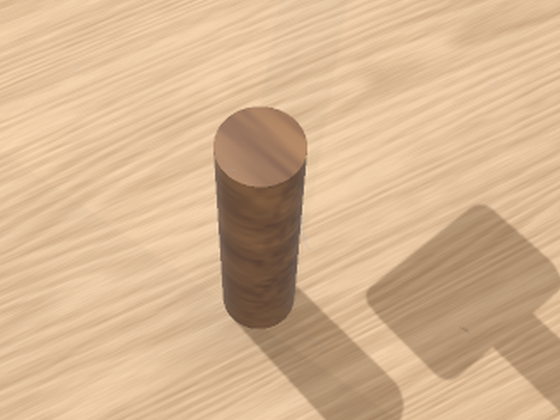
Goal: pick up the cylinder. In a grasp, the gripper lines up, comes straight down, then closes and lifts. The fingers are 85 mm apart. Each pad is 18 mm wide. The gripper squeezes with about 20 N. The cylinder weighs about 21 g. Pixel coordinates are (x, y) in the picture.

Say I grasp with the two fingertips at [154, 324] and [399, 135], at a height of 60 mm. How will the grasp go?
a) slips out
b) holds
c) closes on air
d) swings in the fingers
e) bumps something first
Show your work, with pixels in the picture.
Way in: clear.
The fingers overlap it by 28 mm from their tips.
Width at the pads: 22 mm
Once gripped, the pads press on it head-on.
Weight: about 21 g
Center of mass: [259, 231], 7 mm horizontally from the middle of where it's gripped
The pads can hold that.
Answer: b
